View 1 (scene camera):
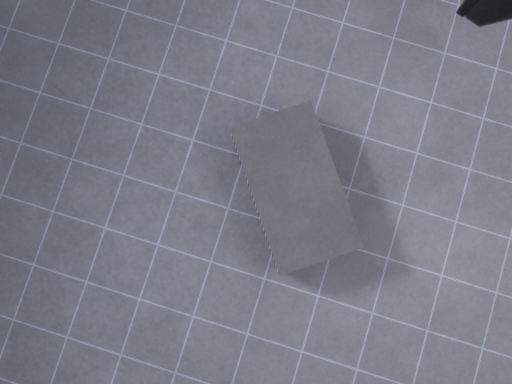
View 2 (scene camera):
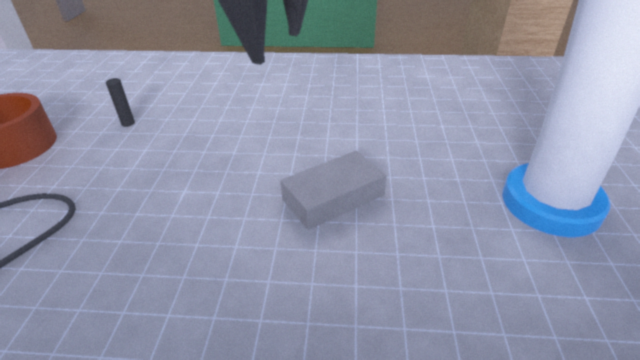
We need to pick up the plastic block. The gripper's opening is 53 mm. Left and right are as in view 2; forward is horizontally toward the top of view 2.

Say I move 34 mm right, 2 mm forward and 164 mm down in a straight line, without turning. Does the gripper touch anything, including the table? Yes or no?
Yes
